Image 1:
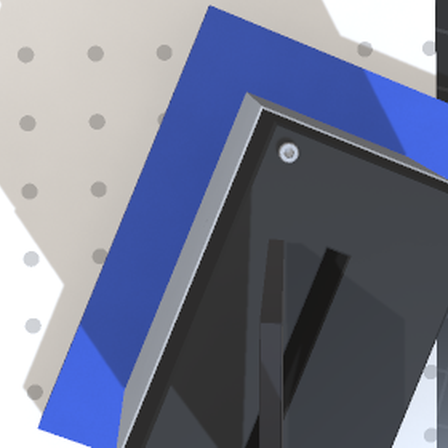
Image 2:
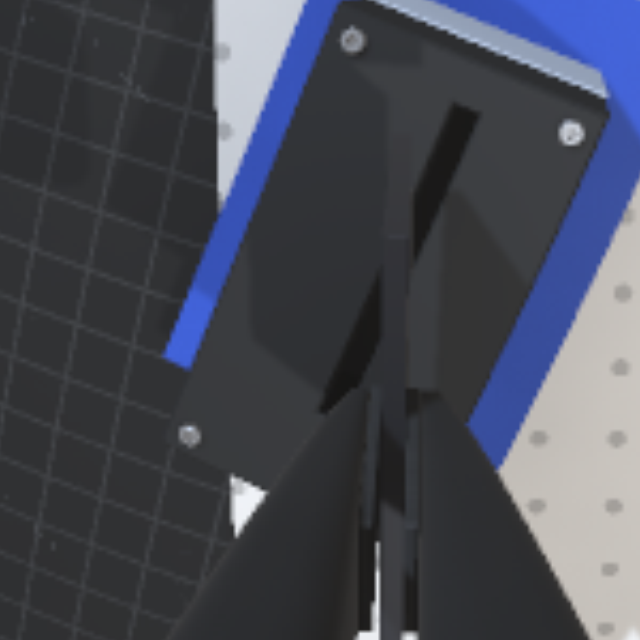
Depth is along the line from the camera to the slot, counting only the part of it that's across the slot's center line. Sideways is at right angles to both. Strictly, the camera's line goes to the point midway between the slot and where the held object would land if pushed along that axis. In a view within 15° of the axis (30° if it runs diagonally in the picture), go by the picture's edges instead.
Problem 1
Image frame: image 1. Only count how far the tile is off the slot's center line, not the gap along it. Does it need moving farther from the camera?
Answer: Yes.

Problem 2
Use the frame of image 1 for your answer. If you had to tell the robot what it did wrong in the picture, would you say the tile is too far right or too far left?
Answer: I'd say it's too far left.

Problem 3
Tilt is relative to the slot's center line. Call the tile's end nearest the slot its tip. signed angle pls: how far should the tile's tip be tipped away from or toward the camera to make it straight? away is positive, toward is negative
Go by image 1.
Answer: -4°

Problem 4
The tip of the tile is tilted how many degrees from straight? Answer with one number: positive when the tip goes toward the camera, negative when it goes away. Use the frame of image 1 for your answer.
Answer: -4°

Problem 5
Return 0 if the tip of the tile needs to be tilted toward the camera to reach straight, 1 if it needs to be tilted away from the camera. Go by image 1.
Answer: 0

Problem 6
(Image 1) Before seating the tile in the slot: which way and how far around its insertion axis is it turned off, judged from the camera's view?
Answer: counterclockwise 22°

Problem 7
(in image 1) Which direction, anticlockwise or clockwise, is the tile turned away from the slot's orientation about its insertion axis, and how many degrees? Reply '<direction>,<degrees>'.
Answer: anticlockwise,22

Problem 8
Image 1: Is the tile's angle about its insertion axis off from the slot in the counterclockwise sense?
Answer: Yes.

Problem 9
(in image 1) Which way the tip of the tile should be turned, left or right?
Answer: It should be turned to the left.

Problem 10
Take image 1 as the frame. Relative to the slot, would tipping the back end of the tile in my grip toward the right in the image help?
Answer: Yes

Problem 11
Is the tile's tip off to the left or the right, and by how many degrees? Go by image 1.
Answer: The right, 6°
